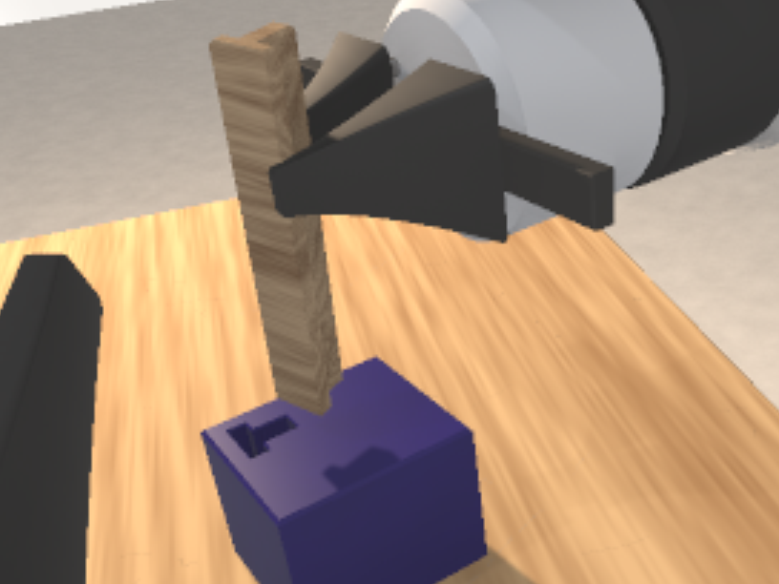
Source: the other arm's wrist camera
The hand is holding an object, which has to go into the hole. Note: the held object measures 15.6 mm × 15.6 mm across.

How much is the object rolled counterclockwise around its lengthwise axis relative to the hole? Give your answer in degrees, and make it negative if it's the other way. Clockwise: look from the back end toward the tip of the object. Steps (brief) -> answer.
Across its tip, its midline runs from [297, 385] to [336, 401]
Matched to the hole, that would run from [305, 380] to [329, 406]
So it's rolled about 23° counterclockwise
So: 23

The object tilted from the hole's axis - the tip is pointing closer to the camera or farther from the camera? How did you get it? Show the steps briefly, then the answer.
Tip at [317, 393]
50 mm back along its center line: [292, 238]
If it were straight, that would be at [282, 228]
The difference has a component of 10.3 px closer to the camera
At about 1.62 px/mm, that's 10.3 / 1.62 = 6.4 mm
Its back end leans asin(6.4 / 50) = 7° that way, so its tip points farther from the camera
So: Farther

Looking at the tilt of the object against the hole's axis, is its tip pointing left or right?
Left

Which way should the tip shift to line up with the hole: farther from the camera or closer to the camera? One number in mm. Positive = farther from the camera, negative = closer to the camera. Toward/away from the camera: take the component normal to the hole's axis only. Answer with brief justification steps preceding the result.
Tip at [317, 393], hole at [265, 432]
Gap along the axis ≈ 11.9 mm
Pushed straight in, it lands at [324, 427]
Its miss has a component of 9.6 px closer to the camera
Scale that way ≈ 1.99 px/mm
Offset = 9.6 / 1.99 = 4.8 mm
So: 4.8
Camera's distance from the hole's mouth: 28.6 cm
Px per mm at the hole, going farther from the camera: 2.0
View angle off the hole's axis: 56 degrees
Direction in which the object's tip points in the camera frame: [0.05, 0.79, 0.61]
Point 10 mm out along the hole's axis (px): [258, 403]
